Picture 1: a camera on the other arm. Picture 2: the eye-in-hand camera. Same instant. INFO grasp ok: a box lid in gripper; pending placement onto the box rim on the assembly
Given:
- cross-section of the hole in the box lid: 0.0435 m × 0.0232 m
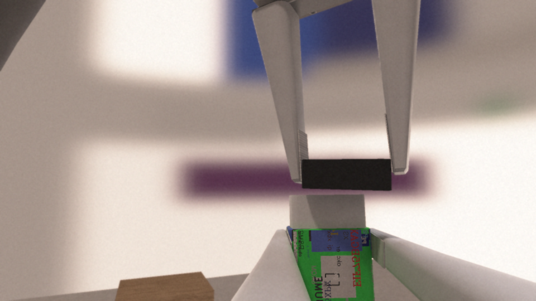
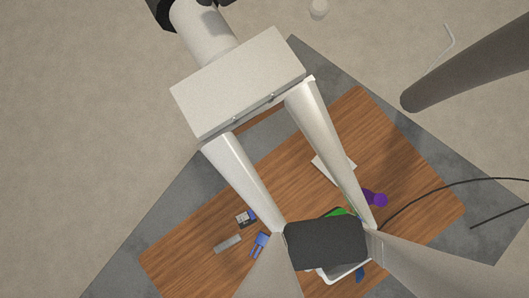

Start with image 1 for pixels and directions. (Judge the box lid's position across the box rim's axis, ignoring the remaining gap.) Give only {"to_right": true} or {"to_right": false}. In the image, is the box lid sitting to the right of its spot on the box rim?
{"to_right": true}
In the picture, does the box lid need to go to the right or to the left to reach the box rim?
It needs to go to the left.
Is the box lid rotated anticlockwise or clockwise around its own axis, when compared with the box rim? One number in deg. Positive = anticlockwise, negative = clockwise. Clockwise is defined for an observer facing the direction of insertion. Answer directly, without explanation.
-22.3
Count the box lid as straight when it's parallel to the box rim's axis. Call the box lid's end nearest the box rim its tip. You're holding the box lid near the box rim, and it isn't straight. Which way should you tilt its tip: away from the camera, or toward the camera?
toward
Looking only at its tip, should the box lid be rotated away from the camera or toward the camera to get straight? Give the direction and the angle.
Toward the camera, 3.7°
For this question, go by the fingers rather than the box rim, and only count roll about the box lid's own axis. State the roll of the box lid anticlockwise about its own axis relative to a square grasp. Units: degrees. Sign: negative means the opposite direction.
+7.1
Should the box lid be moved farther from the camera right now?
Yes
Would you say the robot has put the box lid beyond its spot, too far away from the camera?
No
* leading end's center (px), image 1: (346, 188)
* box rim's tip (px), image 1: (325, 195)
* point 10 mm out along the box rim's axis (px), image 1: (324, 178)
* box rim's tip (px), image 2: (346, 253)
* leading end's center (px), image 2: (321, 238)
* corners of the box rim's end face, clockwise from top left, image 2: (309, 256), (365, 221), (384, 251), (327, 286)
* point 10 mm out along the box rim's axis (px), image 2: (350, 258)
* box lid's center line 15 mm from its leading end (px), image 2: (324, 243)
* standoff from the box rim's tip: 3.0 mm
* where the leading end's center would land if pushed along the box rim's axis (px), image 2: (321, 237)
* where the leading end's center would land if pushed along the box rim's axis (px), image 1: (346, 194)
